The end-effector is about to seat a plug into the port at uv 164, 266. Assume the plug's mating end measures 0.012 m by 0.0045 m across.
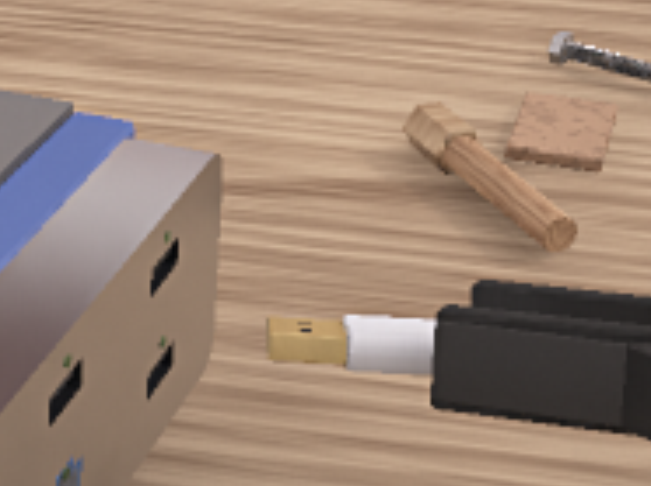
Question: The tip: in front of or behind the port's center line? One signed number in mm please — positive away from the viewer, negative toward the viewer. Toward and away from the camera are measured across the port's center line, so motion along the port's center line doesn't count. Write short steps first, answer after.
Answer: Tip at [267, 338], port at [164, 266]
Gap along the axis ≈ 19.5 mm
Pushed straight in, it lands at [150, 312]
Its miss has a component of 4.1 px toward the viewer
Scale that way ≈ 1.77 px/mm
Offset = 4.1 / 1.77 = 2.3 mm
So: -2.3
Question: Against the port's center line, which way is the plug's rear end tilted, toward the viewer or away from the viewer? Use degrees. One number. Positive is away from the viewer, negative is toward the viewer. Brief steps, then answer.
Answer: If it were straight, the plug would be seen about 77° from end-on
It's seen about 93° from end-on
Its rear end leans 93 - 77 = 16° away from the viewer, so its tip points toward the viewer
So: 16
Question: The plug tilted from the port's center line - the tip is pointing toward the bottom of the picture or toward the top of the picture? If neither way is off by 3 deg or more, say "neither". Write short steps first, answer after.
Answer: Tip at [267, 338]
20 mm back along its center line: [396, 345]
If it were straight, that would be at [393, 365]
The difference has a component of 20.0 px toward the top of the picture
At about 6.42 px/mm, that's 20.0 / 6.42 = 3.1 mm
Its rear end leans asin(3.1 / 20) = 9° that way, so its tip points toward the bottom of the picture
So: Down
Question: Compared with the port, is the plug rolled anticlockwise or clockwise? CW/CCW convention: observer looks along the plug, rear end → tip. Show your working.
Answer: Across its tip, its midline runs from [266, 352] to [268, 324]
Matched to the port, that would run from [266, 350] to [268, 325]
So it's rolled about 17° clockwise
So: Clockwise
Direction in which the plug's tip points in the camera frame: [-0.99, -0.05, 0.13]
